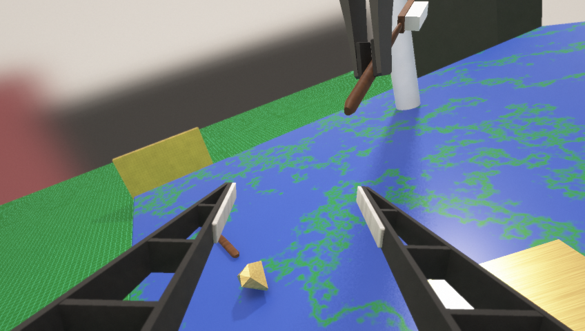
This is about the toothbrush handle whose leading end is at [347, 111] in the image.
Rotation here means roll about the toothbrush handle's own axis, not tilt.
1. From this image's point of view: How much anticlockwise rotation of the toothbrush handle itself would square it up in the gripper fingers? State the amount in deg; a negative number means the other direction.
+16
